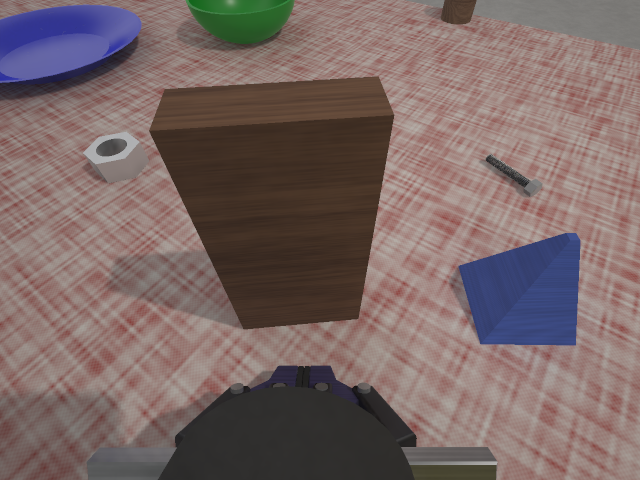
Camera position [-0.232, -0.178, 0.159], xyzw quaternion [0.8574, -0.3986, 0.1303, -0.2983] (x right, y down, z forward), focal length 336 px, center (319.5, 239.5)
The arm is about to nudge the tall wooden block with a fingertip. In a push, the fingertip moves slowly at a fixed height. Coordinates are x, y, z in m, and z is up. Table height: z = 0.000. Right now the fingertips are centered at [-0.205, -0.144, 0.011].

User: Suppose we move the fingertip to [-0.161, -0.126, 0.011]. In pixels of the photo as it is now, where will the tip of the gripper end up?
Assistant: [335, 281]

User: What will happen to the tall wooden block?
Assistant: It slides, and turns counterclockwise by about 30° (seen from above).

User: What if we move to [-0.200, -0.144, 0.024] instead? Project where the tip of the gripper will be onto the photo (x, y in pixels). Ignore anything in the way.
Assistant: [311, 356]

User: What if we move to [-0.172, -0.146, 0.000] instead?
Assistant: [354, 331]
